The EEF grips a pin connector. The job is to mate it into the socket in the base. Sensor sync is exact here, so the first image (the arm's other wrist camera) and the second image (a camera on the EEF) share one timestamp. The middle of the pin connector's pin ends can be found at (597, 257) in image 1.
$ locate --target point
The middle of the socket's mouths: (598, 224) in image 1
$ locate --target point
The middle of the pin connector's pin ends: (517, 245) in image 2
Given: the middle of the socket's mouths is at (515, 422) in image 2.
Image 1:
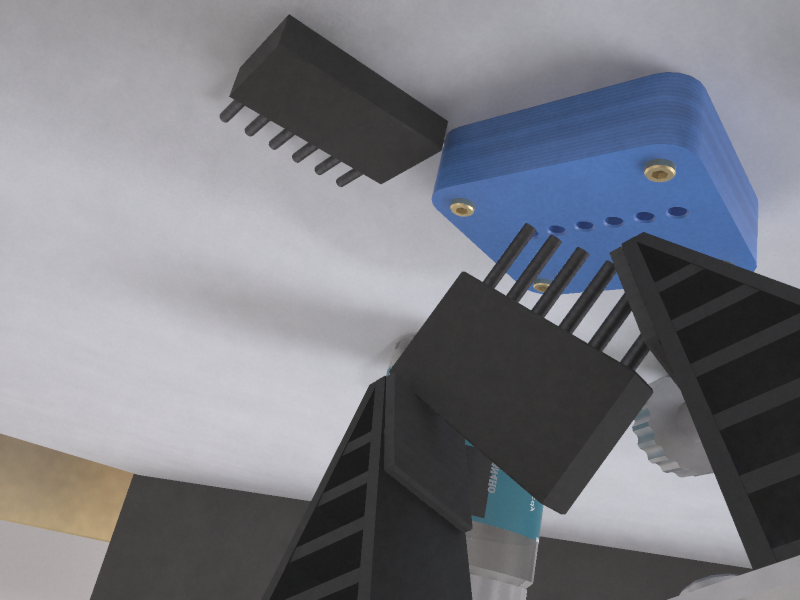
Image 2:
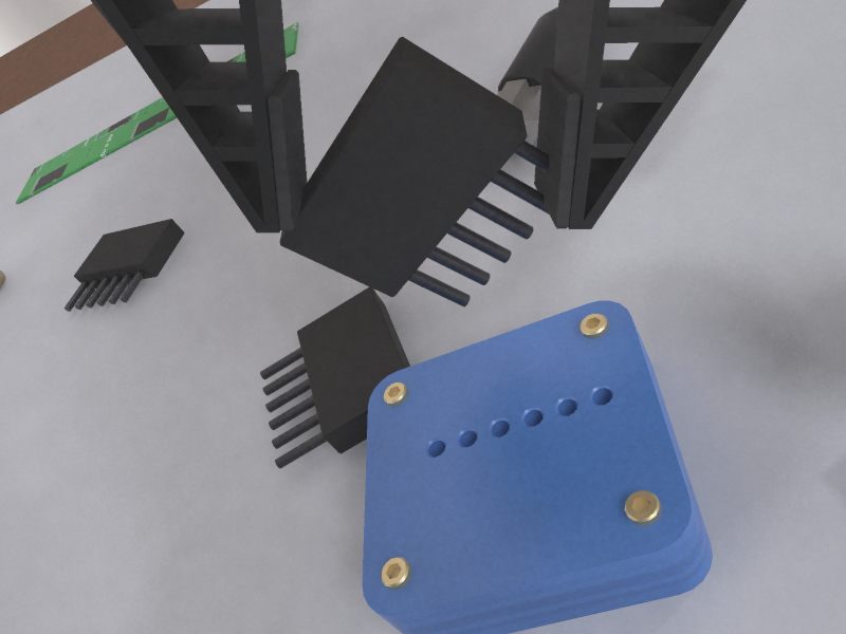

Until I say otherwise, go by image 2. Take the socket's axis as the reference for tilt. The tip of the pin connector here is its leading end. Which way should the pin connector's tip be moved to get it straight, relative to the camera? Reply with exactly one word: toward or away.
away
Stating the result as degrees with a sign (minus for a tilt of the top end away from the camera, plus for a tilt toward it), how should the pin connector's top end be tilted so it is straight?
+10.2°
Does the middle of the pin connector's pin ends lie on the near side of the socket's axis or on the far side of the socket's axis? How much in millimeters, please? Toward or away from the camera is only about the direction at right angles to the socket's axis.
far side, 14.3 mm
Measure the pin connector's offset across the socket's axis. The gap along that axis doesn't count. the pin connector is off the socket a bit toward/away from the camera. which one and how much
away, 14.3 mm
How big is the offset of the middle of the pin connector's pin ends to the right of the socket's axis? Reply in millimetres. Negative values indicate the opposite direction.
13.0
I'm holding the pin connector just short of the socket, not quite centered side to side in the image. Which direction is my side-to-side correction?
Leftward.
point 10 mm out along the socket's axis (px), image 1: (592, 278)
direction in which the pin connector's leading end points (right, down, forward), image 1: [0.59, -0.81, 0.02]
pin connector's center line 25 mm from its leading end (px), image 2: (364, 163)
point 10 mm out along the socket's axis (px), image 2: (488, 381)
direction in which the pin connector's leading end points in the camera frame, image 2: [0.84, 0.39, 0.38]
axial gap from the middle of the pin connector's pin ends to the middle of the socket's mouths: 16.3 mm
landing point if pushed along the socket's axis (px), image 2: (556, 317)
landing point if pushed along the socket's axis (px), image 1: (609, 155)
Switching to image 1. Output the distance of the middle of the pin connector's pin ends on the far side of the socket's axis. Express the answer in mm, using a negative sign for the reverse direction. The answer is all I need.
-19.3
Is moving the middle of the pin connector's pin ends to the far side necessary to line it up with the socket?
yes
